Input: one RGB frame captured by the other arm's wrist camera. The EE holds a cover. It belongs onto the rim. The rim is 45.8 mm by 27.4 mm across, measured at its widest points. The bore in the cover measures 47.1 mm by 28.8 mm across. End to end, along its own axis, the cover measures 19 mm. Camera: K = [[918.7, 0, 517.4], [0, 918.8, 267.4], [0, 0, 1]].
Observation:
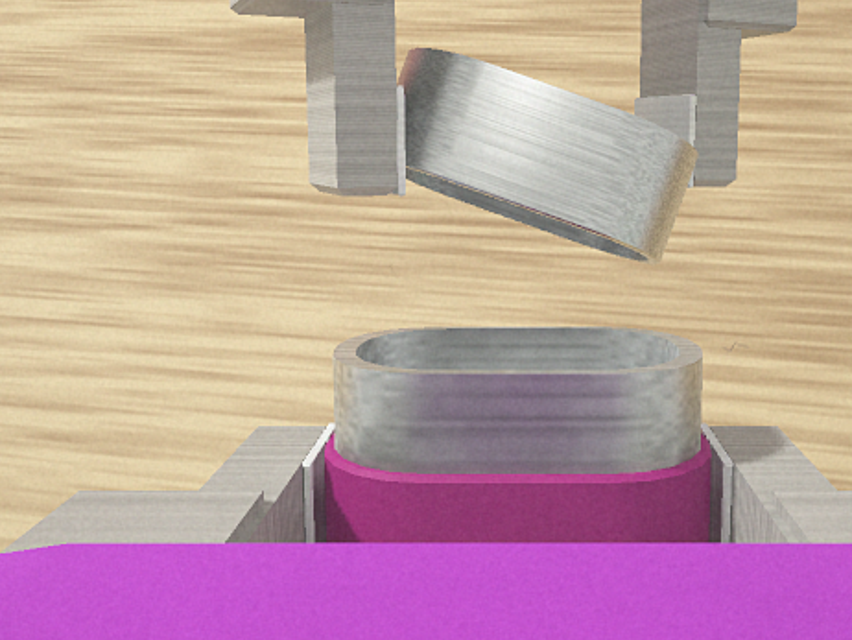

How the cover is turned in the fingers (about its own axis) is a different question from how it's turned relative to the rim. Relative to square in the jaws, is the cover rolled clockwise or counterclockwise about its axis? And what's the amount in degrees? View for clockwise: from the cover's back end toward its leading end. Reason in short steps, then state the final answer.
Across its leading end, its midline runs from [371, 162] to [658, 264]
Square in the fingers, that would run from [376, 157] to [633, 261]
So it's rolled about 28° clockwise
Answer: 28° clockwise

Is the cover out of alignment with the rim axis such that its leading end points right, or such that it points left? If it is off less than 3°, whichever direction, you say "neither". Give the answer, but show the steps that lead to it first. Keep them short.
Leading end at [514, 213]
10 mm back along its center line: [534, 157]
If it were straight, that would be at [514, 153]
The difference has a component of 20.3 px right
At about 5.98 px/mm, that's 20.3 / 5.98 = 3.4 mm
Its back end leans asin(3.4 / 10) = 20° that way, so its leading end points left
Answer: left

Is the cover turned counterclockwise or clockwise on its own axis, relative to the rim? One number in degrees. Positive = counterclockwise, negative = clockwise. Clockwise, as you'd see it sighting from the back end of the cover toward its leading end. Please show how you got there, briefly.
Across its leading end, its midline runs from [371, 162] to [658, 264]
Matched to the rim, that would run from [370, 161] to [657, 265]
So it's rolled about 2° clockwise
Answer: -2

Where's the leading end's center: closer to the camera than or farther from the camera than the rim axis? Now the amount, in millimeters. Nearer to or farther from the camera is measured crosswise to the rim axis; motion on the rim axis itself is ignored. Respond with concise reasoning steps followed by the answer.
Leading end at [514, 213], rim at [517, 347]
Gap along the axis ≈ 14.1 mm
Pushed straight on, it lands at [514, 296]
Its miss has a component of 50.0 px farther from the camera
Scale that way ≈ 1.23 px/mm
Offset = 50.0 / 1.23 = 40.7 mm
Answer: 40.7 mm farther

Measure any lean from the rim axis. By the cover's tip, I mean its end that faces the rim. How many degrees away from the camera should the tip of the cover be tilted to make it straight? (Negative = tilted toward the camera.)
9°

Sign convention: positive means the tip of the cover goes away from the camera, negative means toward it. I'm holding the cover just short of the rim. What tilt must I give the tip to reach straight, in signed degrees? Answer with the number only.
9

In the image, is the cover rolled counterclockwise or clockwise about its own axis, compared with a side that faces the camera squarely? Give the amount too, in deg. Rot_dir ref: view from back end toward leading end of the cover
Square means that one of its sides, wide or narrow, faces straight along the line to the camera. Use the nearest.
3° clockwise

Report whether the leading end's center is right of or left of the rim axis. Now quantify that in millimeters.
0.5 mm left
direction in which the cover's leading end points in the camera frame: [-0.34, 0.94, -0.03]
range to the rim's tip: 11.6 cm
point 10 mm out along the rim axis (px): [517, 268]
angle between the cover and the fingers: 22°
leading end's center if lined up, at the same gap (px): [517, 236]
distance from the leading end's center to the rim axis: 40.5 mm
